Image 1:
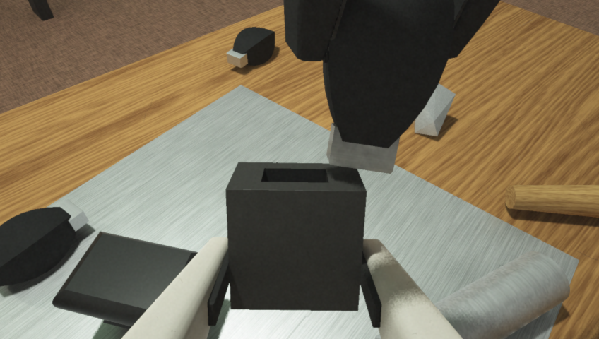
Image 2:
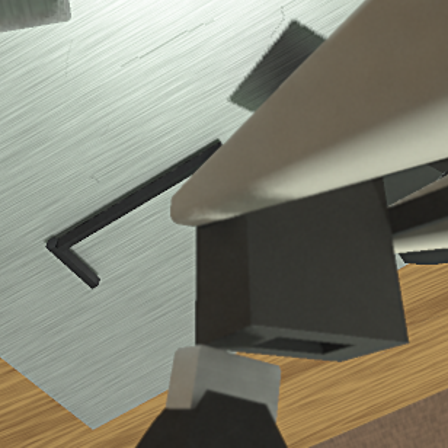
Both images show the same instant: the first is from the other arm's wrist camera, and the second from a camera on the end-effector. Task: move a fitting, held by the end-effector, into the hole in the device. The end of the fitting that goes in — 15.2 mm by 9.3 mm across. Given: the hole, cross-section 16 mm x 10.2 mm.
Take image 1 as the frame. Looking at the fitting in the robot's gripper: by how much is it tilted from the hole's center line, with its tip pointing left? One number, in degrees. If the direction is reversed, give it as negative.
7

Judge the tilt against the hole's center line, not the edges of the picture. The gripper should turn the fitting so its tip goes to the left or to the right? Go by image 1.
So the tip goes to the right.

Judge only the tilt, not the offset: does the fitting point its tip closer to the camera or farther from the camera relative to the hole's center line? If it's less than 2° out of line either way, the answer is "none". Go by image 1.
closer

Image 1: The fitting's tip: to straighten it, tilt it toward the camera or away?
Away, by 7°.

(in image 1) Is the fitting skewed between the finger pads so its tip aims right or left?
left

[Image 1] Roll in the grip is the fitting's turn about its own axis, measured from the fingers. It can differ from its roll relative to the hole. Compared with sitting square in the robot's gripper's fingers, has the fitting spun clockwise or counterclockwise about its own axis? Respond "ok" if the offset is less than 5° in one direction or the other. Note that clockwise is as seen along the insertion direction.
clockwise
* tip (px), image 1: [357, 165]
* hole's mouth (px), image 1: [295, 175]
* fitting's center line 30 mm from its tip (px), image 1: [381, 38]
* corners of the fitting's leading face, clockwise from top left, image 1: [327, 157], [383, 166], [390, 173], [329, 164]
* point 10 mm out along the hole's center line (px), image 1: [295, 135]
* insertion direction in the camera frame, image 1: [-0.02, 0.95, 0.32]
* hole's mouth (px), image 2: [302, 346]
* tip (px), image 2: [227, 356]
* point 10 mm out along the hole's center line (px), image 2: [307, 410]
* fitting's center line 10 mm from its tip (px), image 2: [218, 425]
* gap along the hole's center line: 2.9 mm
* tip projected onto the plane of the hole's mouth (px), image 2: [227, 337]
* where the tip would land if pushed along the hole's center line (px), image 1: [357, 176]

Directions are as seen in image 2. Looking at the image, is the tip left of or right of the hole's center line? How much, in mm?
left, 12.7 mm

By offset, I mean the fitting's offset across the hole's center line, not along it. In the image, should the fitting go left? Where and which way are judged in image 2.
No

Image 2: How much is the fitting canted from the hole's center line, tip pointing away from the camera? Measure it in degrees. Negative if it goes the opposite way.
-1

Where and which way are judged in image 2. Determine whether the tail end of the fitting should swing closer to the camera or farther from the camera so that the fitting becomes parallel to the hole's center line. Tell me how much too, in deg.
closer, 1°
